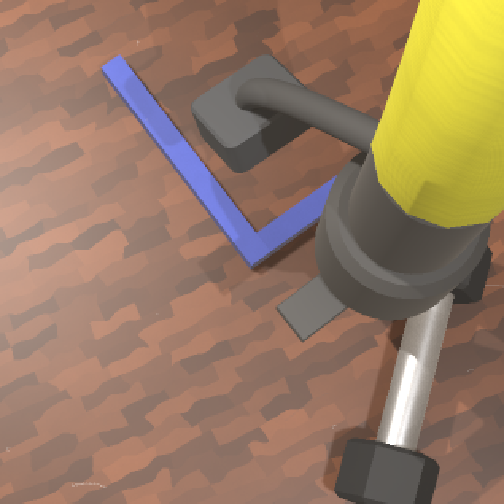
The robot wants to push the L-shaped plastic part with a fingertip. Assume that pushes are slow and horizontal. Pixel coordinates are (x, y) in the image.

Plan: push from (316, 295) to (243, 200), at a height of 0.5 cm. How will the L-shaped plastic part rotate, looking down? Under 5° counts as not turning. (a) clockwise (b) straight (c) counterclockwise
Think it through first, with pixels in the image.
In the image, it goes mostly up.
The center of mass is at (224, 176).
The push's line passes through the center of mass.
Pushing up, through the center of mass, slides it with almost no turn.
Answer: b
